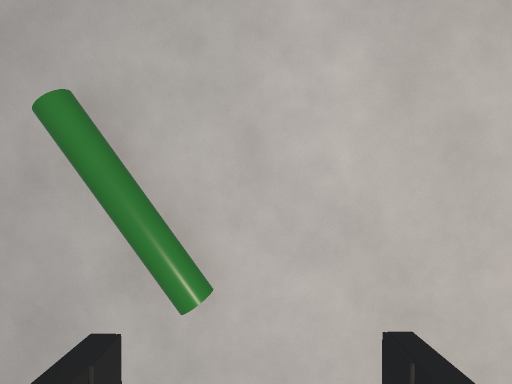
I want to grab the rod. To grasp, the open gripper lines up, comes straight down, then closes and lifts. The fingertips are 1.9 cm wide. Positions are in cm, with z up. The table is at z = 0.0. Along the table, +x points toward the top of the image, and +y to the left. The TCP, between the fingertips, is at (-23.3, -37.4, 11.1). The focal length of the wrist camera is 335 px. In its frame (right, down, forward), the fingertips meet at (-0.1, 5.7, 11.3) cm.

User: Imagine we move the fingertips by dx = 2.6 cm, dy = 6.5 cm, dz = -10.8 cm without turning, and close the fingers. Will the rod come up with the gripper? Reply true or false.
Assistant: true
